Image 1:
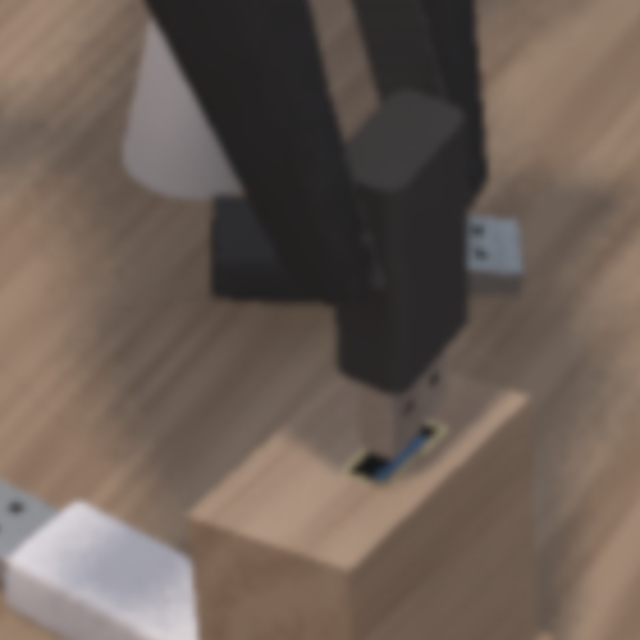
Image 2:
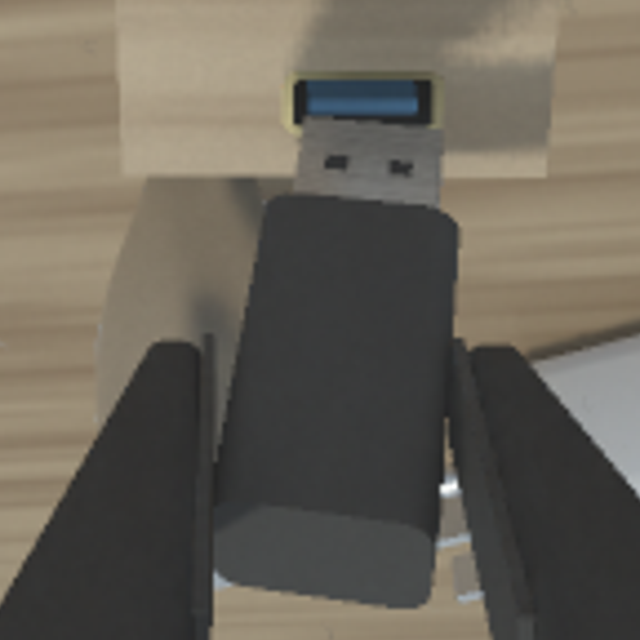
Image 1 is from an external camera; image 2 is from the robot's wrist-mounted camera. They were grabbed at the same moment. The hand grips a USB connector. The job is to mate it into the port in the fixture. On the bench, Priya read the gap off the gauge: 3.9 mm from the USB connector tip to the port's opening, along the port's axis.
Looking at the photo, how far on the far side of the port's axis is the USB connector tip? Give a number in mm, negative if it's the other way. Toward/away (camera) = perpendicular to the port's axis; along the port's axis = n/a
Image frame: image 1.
-0.1
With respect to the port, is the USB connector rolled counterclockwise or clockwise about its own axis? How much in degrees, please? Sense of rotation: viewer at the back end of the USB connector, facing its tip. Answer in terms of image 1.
0°
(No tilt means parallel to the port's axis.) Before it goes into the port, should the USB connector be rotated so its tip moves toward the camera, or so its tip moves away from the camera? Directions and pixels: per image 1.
It should be rotated so its tip moves toward the camera.
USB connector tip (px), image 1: (405, 422)
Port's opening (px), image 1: (393, 450)
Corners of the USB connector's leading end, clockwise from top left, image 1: (416, 382), (450, 396), (393, 462), (359, 447)
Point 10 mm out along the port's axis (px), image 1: (389, 377)
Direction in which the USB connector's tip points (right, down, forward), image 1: [0.13, 0.68, 0.73]
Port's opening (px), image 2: (363, 103)
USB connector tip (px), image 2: (373, 140)
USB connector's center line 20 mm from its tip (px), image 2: (351, 311)
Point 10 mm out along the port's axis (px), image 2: (370, 169)
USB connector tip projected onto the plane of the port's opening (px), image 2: (370, 115)
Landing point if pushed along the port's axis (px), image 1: (406, 450)
